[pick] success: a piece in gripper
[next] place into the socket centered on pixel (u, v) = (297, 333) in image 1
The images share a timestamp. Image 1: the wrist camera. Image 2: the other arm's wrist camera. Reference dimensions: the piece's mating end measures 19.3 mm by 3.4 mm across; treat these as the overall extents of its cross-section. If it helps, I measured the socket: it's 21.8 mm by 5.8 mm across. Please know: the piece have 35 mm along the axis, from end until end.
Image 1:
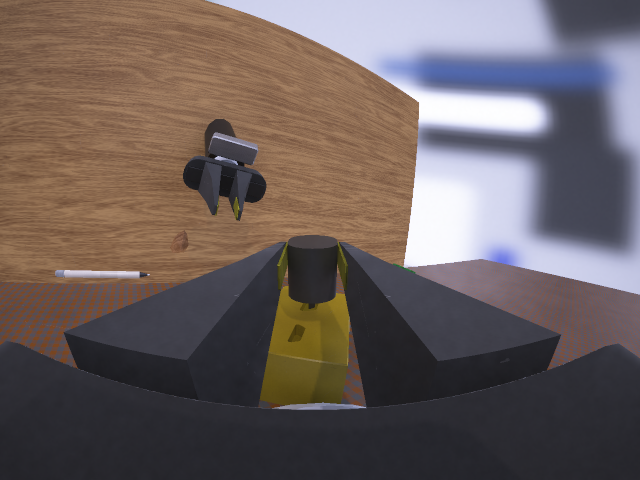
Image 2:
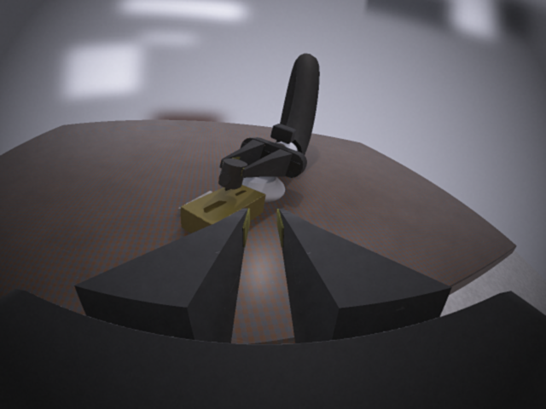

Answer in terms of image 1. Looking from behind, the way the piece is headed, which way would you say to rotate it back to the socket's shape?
Clockwise.
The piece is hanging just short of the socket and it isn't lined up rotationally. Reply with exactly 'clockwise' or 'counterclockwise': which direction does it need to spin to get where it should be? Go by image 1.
clockwise
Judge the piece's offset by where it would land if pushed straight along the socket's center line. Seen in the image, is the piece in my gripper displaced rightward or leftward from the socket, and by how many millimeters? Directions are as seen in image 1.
Rightward, 6.2 mm
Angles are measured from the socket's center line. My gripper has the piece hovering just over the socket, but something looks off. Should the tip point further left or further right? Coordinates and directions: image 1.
Further left.
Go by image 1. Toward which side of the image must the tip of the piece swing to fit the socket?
Left
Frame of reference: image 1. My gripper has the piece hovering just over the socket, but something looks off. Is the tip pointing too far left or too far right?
Too far right.
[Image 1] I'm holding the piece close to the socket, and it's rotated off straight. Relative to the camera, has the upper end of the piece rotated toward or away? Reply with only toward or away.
toward
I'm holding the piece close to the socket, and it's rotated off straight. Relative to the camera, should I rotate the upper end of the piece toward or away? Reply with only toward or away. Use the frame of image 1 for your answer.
away
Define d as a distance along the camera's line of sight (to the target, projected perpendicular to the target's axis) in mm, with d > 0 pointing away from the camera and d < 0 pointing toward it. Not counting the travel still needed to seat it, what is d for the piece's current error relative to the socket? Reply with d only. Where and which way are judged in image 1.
20.0
